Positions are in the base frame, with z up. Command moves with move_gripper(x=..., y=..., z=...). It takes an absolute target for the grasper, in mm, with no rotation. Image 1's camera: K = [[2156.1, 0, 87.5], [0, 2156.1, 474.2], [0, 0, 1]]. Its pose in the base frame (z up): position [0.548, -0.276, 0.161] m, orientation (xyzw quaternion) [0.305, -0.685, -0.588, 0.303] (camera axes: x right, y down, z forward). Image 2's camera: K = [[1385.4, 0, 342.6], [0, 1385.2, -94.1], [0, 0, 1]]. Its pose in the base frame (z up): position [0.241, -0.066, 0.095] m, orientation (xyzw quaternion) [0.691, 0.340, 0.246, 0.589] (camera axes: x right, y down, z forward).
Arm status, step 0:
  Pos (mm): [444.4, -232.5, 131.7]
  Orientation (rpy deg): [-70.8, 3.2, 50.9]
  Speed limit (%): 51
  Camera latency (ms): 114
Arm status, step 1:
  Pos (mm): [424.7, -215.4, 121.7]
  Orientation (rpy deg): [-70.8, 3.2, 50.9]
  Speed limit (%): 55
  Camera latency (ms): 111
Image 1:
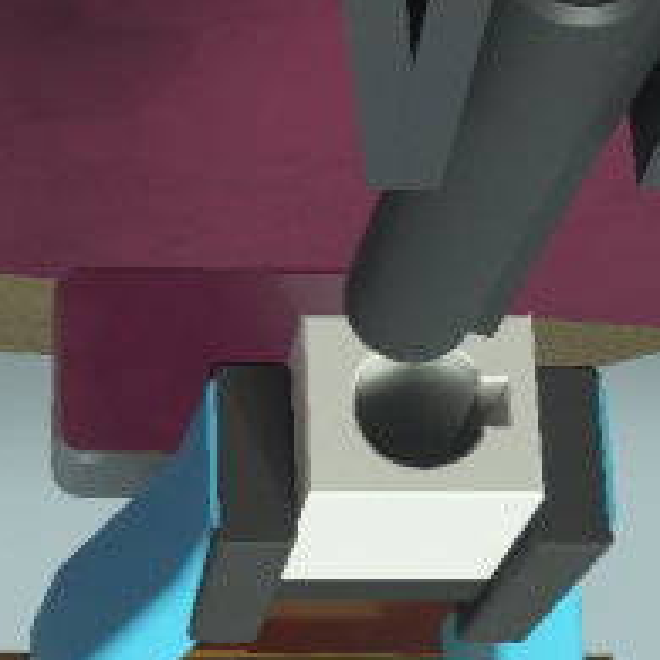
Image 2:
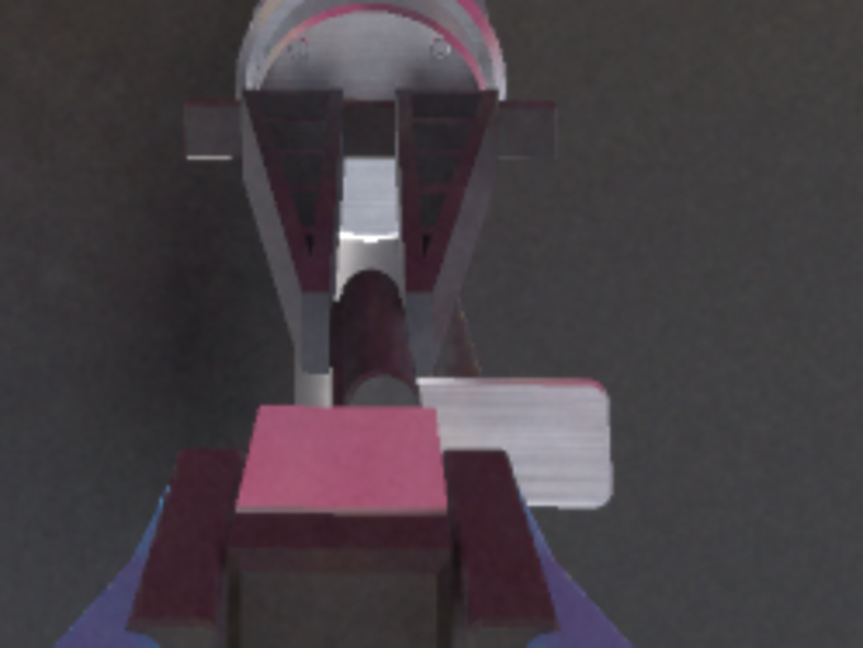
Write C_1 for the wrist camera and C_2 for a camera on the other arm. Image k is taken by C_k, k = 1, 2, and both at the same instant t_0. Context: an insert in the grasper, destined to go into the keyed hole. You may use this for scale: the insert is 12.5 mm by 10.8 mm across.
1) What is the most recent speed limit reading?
55%
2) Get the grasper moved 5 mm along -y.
move_gripper(x=424.7, y=-220.4, z=121.7)
